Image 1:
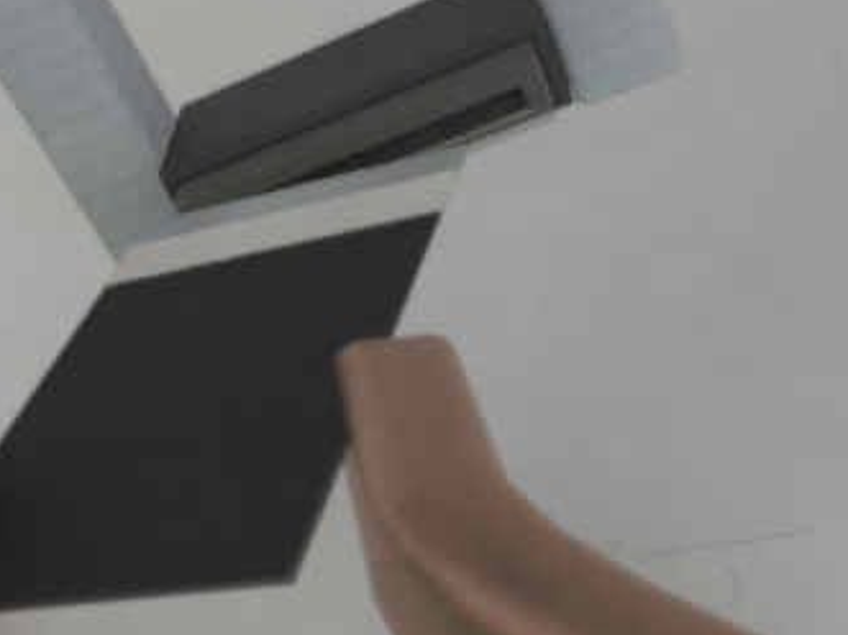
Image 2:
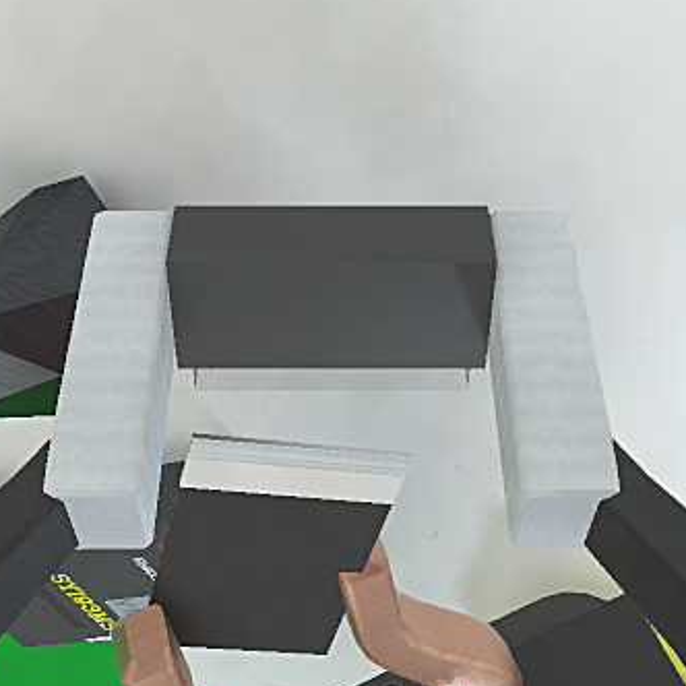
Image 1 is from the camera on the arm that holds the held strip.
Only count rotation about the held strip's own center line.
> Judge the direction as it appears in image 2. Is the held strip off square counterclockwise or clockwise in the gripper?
Clockwise
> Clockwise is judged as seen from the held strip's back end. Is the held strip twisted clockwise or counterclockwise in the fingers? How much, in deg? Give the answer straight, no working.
Counterclockwise, 18°
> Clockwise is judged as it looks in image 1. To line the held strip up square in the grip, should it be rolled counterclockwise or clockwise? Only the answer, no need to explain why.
Clockwise
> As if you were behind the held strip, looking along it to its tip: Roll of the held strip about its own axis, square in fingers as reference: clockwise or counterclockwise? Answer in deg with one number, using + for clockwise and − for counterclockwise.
-18
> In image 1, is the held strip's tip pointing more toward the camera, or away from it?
Away
